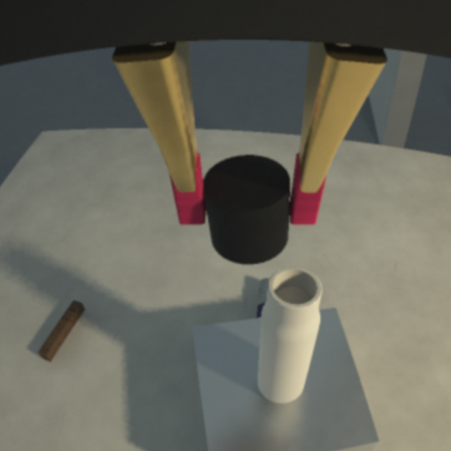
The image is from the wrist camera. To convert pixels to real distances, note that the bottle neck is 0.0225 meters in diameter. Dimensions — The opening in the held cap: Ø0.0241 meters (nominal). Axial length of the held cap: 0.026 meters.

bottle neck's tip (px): (295, 286)
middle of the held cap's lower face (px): (249, 235)
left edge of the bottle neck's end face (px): (269, 284)
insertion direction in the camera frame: [0.00, 0.58, 0.82]
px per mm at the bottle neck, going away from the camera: 1.9
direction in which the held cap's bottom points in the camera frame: [0.05, 0.54, 0.84]
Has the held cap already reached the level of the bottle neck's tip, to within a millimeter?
no
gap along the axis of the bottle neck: 29 mm
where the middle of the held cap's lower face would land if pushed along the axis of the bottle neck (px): (249, 286)
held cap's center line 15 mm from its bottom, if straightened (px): (250, 203)
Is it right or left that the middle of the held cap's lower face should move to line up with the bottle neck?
right
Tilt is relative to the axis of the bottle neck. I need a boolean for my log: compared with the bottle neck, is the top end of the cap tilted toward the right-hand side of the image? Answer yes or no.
no
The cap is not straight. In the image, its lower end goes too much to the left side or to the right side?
right
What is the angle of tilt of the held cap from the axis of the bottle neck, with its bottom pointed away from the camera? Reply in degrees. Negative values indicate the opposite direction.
3
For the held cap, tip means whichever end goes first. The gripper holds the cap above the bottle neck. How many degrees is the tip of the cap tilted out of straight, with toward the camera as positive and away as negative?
-3°
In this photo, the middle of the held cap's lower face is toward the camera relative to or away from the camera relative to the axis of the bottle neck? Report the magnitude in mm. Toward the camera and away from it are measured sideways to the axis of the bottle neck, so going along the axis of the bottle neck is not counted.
2 mm toward
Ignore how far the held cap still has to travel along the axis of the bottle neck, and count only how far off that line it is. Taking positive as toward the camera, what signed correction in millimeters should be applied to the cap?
-2 mm
